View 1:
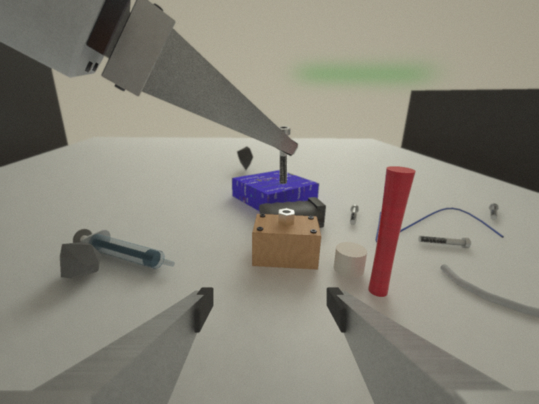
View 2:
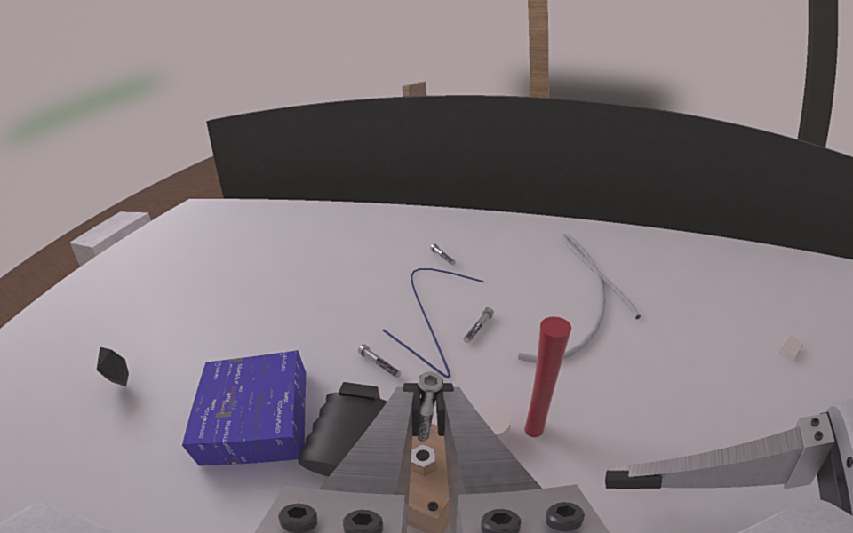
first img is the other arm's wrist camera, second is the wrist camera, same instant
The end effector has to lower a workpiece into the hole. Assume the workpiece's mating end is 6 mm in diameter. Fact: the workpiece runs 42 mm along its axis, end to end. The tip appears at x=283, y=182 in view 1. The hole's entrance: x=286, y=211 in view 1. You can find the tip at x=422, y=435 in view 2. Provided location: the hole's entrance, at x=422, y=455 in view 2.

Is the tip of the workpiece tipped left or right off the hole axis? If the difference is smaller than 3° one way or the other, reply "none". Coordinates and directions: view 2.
left

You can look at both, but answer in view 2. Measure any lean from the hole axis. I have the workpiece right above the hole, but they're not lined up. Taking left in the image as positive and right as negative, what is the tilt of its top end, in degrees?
-7.0°

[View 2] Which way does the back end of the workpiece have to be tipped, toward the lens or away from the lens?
Away from the lens

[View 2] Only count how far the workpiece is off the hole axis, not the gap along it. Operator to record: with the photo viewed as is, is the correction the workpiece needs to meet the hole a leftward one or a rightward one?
Leftward

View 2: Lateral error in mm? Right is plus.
1.1 mm

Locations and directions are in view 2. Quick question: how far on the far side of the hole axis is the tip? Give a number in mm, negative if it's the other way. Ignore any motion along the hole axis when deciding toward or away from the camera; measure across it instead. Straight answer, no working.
-5.2

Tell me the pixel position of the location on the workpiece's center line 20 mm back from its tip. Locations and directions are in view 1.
x=283, y=157

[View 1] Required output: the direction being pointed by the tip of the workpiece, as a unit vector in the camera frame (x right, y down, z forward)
[0.02, 0.87, 0.50]

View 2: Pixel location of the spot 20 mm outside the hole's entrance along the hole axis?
x=419, y=433

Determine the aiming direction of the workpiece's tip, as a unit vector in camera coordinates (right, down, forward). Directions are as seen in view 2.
[-0.08, 0.80, 0.60]

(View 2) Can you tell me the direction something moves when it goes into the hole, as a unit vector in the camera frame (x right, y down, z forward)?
[0.06, 0.86, 0.51]

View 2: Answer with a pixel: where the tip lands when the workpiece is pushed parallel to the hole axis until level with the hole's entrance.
x=426, y=463

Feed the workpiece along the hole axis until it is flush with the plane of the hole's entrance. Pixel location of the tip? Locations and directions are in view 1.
x=281, y=213

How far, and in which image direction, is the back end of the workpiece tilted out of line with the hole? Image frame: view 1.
1.6° to the left

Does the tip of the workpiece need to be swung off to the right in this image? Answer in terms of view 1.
No.
